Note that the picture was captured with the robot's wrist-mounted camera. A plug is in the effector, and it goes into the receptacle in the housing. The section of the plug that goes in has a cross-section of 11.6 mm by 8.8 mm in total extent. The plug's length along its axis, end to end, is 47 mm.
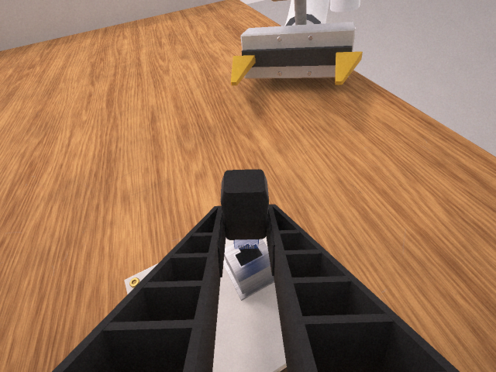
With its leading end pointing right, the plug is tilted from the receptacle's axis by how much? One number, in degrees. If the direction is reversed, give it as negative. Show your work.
Leading end at (246, 242)
30 mm back along its center line: (245, 208)
If it were straight, that would be at (239, 206)
The difference has a component of 5.2 px right
At about 2.46 px/mm, that's 5.2 / 2.46 = 2.1 mm
Its tail end leans asin(2.1 / 30) = 4° that way, so its leading end points left
Answer: -4
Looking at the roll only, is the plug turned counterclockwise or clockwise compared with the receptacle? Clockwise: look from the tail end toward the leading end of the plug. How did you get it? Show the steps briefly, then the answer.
Across its leading end, its midline runs from (234, 243) to (258, 242)
Matched to the receptacle, that would run from (235, 248) to (256, 237)
So it's rolled about 26° clockwise
Answer: clockwise
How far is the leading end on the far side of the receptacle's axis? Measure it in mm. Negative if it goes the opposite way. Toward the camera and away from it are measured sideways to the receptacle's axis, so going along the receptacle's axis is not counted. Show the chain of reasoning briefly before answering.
Leading end at (246, 242), receptacle at (248, 255)
Gap along the axis ≈ 7.9 mm
Pushed straight in, it lands at (247, 250)
Its miss has a component of 4.7 px away from the camera
Scale that way ≈ 1.8 px/mm
Offset = 4.7 / 1.8 = 2.6 mm
Answer: 2.6
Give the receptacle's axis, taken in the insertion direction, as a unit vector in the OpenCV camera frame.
[0.09, 0.65, 0.76]
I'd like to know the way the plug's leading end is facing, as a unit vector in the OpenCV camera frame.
[0.02, 0.63, 0.77]
